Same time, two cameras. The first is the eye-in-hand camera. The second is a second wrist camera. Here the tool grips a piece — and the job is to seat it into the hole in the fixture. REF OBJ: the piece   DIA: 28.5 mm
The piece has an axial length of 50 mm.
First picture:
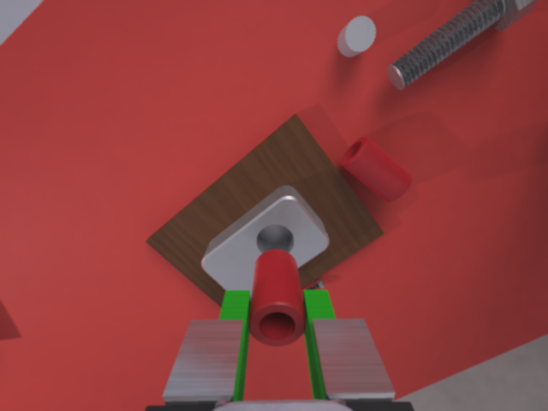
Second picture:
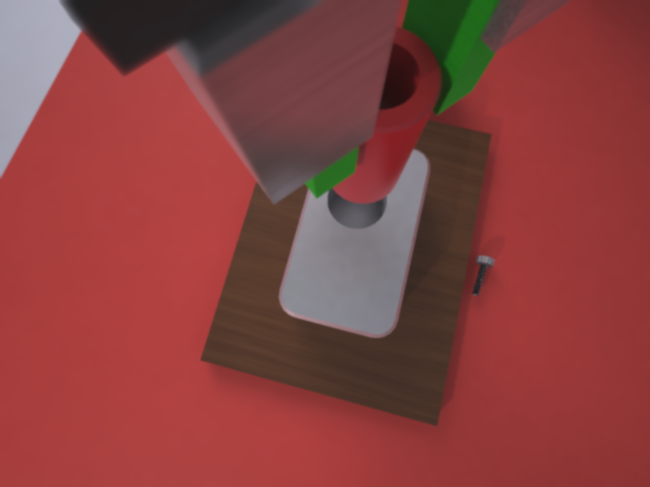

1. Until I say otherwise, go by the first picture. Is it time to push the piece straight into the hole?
Yes. It's lined up and straight, so guide it straight in.
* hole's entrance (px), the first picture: [275, 241]
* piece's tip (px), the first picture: [275, 268]
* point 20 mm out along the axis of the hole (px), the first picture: [275, 255]
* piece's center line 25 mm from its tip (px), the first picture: [276, 292]
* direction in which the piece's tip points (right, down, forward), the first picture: [-0.02, -0.38, 0.93]
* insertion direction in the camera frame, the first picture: [-0.02, -0.38, 0.93]
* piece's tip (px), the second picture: [363, 168]
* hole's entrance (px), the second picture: [357, 199]
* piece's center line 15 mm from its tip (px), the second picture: [366, 148]
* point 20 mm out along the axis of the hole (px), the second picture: [360, 184]
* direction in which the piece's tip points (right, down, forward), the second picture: [0.02, 0.18, 0.98]
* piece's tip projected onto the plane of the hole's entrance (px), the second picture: [356, 199]
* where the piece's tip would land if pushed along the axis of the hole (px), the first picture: [275, 241]
